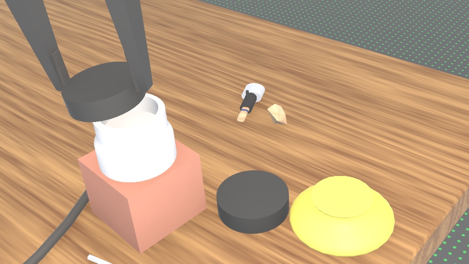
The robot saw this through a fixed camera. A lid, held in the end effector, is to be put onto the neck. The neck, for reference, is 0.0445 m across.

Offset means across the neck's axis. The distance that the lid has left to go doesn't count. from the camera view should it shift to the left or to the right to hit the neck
to the right

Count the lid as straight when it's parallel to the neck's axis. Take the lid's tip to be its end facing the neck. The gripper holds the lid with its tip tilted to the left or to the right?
The tip is tilted to the right.

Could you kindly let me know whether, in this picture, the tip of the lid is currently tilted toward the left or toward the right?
The tip is tilted toward the right.

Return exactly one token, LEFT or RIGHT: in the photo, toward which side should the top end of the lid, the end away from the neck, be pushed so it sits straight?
RIGHT

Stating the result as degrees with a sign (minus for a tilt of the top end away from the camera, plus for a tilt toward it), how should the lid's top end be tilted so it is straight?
+4°

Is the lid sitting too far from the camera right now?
Yes

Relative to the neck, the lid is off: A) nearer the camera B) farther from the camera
B
